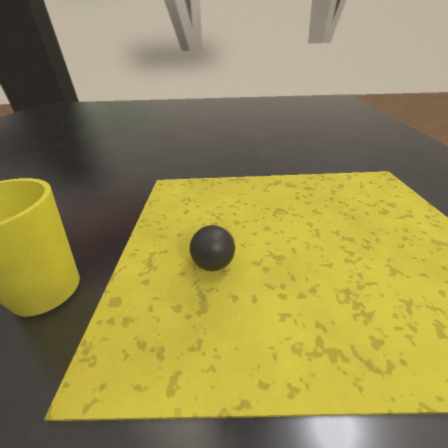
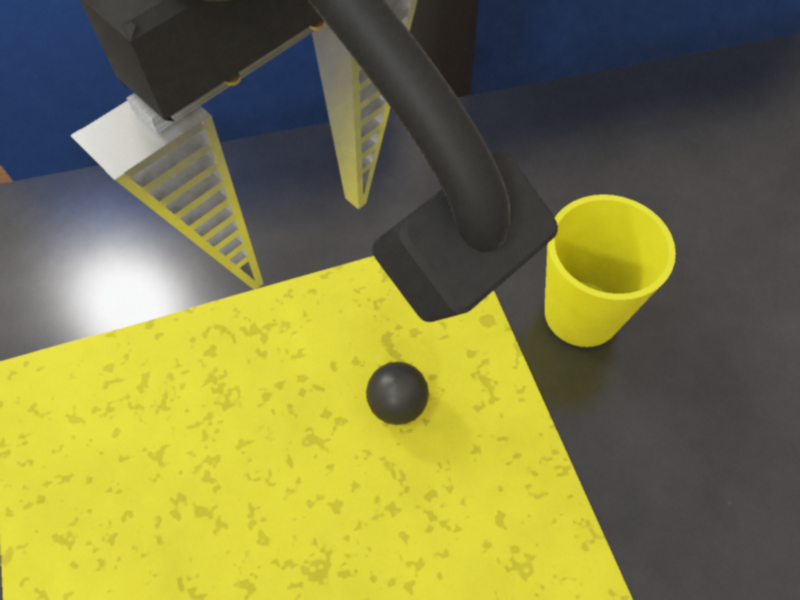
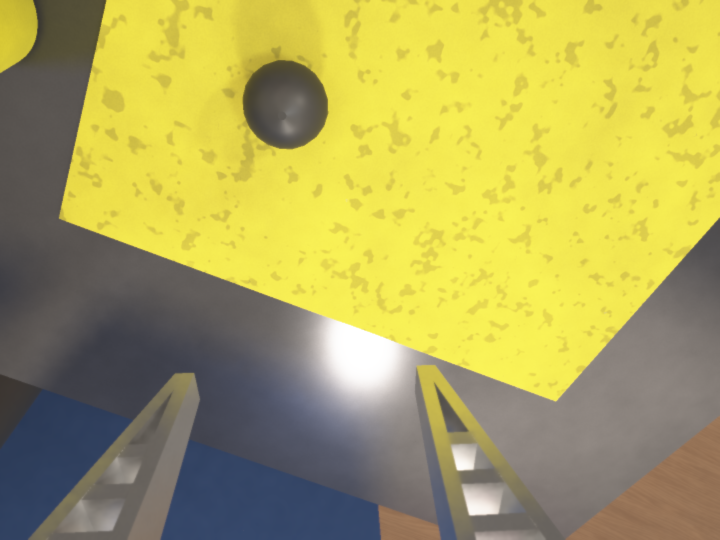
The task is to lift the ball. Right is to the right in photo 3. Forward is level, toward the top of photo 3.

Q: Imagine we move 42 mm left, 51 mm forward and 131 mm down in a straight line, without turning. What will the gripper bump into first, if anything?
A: The ball
